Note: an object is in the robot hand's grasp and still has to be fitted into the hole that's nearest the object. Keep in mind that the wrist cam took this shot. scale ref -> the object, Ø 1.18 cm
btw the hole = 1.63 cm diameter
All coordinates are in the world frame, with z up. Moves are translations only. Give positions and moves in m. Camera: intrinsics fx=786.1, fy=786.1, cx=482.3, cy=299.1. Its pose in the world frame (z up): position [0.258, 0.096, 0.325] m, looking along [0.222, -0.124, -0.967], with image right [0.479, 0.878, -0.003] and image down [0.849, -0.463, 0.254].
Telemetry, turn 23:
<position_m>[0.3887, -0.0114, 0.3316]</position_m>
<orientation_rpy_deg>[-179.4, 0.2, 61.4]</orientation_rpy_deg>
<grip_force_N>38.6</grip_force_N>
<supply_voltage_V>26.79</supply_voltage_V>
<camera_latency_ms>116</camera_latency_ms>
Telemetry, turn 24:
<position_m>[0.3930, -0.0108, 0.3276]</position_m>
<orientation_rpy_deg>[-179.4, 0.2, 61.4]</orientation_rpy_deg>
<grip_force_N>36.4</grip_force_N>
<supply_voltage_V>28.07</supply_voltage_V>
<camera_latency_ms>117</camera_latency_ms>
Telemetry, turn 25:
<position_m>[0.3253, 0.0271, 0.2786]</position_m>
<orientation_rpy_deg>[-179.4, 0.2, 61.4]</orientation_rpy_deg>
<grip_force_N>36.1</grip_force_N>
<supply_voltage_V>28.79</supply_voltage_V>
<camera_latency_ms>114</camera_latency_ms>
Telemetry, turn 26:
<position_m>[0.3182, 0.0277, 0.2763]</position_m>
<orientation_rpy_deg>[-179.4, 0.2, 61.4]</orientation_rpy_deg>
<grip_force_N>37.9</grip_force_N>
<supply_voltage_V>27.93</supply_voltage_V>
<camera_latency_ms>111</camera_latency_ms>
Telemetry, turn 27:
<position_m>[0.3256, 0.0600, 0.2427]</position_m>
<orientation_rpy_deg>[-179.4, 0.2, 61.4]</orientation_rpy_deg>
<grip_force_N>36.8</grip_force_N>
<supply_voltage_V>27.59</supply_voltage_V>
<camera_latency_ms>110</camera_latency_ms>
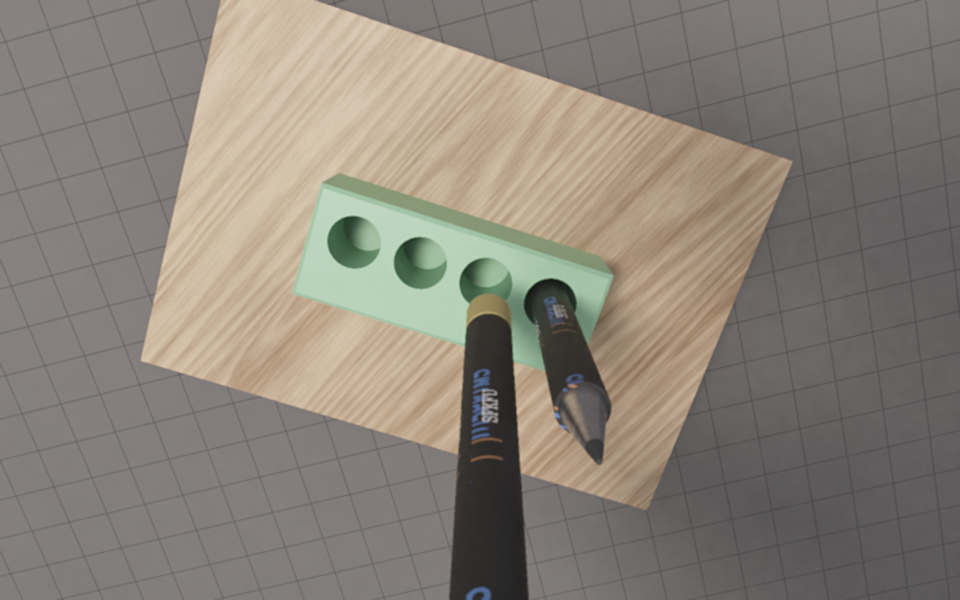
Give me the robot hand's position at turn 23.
[0.3887, -0.0114, 0.3316]
